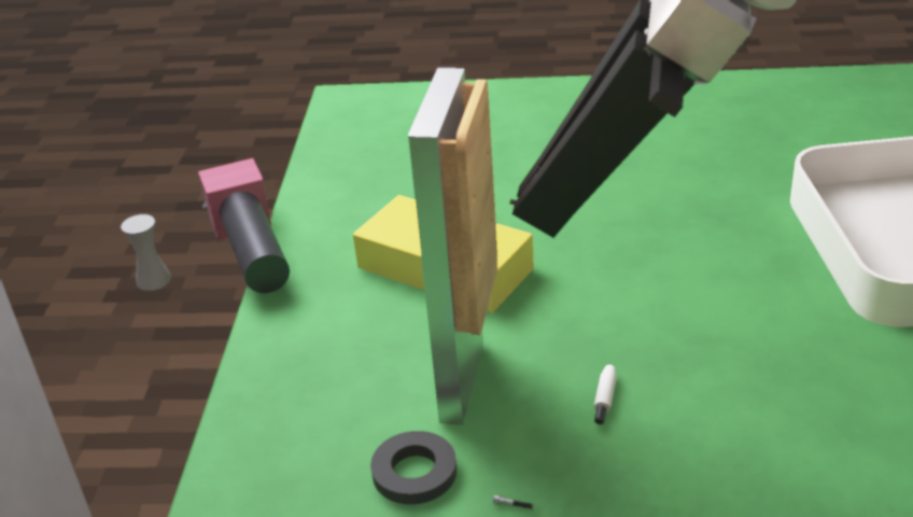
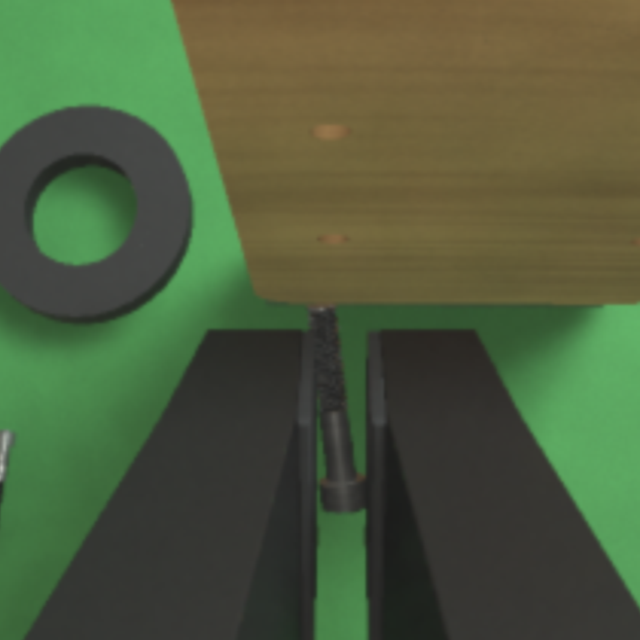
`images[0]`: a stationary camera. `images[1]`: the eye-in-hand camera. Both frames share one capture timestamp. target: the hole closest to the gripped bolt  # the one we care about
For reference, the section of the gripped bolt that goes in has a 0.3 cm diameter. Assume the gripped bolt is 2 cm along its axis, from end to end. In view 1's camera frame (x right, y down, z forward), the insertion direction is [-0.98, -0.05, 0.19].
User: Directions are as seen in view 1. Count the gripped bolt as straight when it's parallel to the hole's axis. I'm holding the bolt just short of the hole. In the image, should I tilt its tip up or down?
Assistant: Down
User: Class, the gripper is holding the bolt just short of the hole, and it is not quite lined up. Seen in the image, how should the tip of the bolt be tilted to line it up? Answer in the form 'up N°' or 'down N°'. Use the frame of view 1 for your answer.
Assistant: down 13°
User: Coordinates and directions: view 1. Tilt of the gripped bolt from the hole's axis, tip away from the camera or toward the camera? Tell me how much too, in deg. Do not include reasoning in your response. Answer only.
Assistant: Toward, 17°
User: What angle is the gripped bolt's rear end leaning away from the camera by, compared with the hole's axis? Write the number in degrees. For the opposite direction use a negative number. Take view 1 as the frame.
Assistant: +17
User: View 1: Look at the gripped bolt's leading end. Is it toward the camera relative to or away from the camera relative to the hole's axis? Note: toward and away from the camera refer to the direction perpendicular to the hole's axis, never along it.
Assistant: Toward
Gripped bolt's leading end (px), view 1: x=509, y=201
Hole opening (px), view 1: x=474, y=198
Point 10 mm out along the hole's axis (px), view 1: x=494, y=199
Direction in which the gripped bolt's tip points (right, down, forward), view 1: [-0.96, -0.26, -0.11]
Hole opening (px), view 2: x=330, y=131
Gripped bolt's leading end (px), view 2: x=321, y=305
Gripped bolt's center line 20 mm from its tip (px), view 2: x=345, y=507
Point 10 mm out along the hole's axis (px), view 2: x=330, y=230
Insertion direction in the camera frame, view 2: [0.00, -0.99, 0.14]
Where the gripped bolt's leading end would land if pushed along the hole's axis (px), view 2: x=321, y=131
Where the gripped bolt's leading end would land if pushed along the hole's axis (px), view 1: x=473, y=199
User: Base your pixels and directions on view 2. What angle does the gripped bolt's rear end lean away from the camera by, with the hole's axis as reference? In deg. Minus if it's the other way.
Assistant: +20
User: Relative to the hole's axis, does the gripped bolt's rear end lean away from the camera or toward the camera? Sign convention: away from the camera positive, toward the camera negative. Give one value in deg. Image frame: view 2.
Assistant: +20
